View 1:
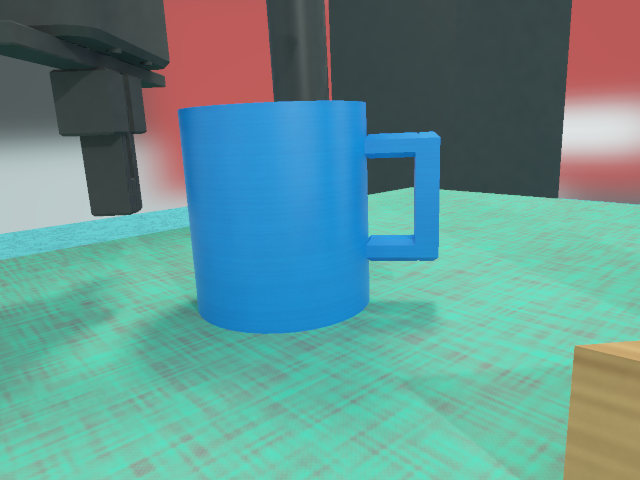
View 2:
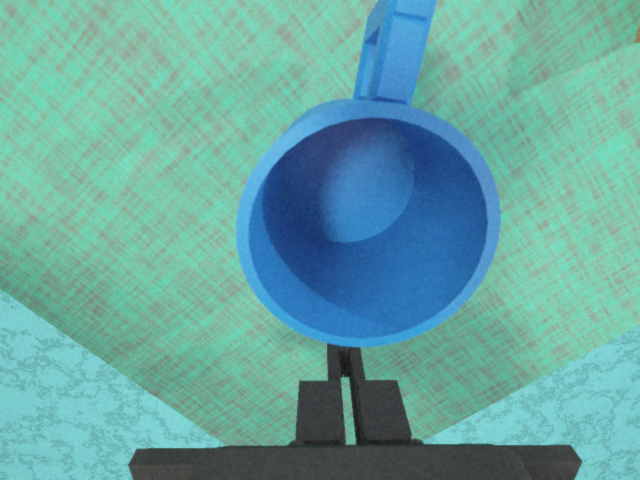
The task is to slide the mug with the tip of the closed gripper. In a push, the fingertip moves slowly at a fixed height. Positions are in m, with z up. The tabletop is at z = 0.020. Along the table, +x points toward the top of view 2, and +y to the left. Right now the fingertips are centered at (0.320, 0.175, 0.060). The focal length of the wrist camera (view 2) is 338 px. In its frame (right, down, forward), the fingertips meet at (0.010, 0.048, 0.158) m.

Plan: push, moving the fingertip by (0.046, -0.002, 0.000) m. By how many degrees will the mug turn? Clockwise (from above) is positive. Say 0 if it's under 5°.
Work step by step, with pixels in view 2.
The push goes from (341, 341) to (348, 253).
In view 2, it goes mostly up.
The center of mass is at (355, 182). Projected to the push's height, it's at (356, 186).
The push's line passes through the center of mass.
Pushing up, through the center of mass, slides it with almost no turn.
Answer: 0
